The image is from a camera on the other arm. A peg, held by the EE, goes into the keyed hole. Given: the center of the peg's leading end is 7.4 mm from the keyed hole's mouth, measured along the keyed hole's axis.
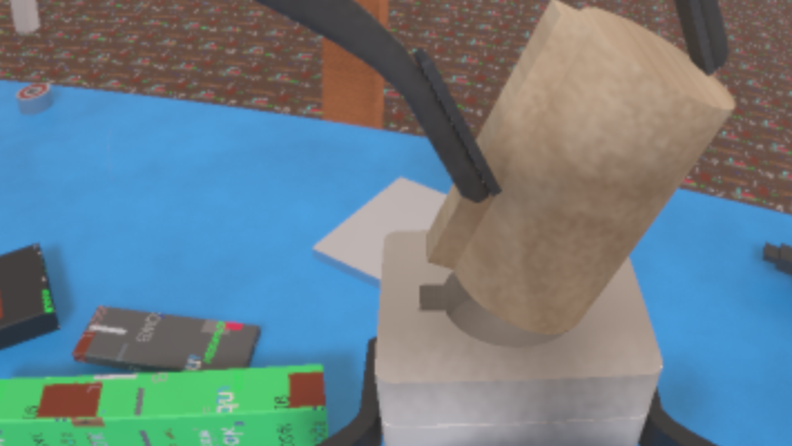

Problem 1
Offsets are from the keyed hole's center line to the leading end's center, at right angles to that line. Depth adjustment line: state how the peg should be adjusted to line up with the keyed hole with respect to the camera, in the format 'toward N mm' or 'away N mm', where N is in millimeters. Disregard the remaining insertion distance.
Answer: away 4.0 mm

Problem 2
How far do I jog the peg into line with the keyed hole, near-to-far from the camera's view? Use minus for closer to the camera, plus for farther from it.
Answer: +4.0 mm

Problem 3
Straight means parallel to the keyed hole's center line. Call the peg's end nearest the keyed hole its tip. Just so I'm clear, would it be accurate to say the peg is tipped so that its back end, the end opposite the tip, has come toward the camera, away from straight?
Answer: No

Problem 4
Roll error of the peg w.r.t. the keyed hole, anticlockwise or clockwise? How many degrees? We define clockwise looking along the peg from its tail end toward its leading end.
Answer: 1.5° anticlockwise

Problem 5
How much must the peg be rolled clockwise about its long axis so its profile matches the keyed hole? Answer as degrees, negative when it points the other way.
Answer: 1.5

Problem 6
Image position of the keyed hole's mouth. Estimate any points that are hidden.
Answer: [512, 295]

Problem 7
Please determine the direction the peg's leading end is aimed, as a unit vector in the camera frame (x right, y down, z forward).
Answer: [-0.41, 0.70, 0.59]

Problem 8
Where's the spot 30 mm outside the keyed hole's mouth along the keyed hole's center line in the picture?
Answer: [523, 129]

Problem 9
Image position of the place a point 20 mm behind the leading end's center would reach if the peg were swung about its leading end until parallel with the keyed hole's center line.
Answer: [526, 161]

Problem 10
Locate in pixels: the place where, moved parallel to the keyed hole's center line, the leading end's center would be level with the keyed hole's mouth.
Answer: [515, 313]

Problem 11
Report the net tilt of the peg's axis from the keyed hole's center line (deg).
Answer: 24.1
